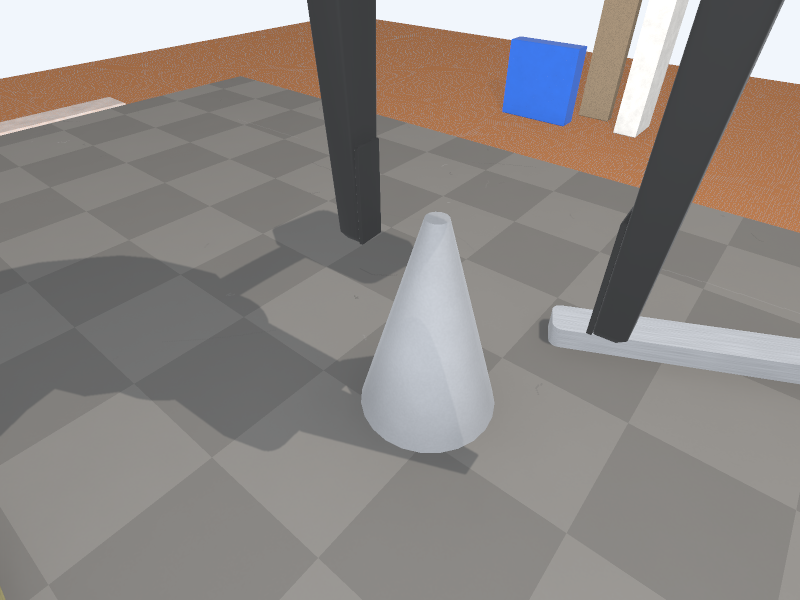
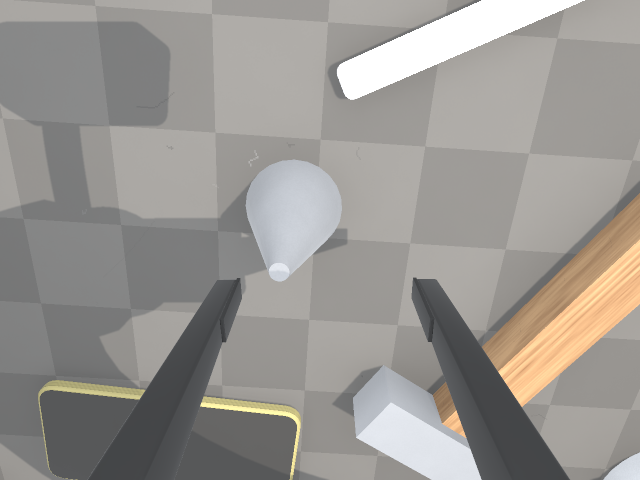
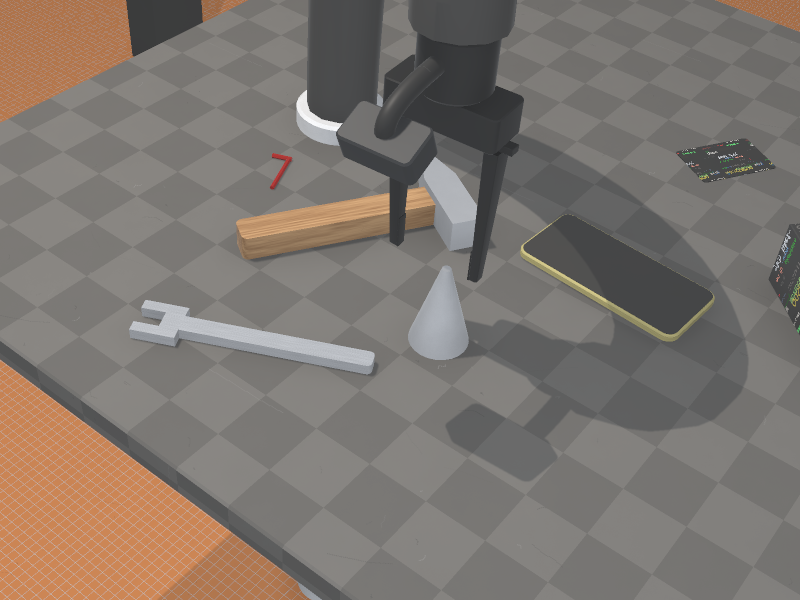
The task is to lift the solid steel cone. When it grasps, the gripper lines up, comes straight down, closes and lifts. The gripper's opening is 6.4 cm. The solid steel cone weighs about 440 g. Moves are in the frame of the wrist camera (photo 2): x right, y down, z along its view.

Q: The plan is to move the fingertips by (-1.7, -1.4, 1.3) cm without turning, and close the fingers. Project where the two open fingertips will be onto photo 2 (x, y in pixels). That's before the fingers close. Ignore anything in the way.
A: (206, 249) and (364, 249)

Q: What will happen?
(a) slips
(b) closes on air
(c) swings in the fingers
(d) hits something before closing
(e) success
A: e

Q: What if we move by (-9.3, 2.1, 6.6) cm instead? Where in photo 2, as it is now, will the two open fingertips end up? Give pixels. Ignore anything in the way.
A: (89, 314) and (209, 314)

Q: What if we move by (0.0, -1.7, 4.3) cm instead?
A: (258, 242) and (392, 242)
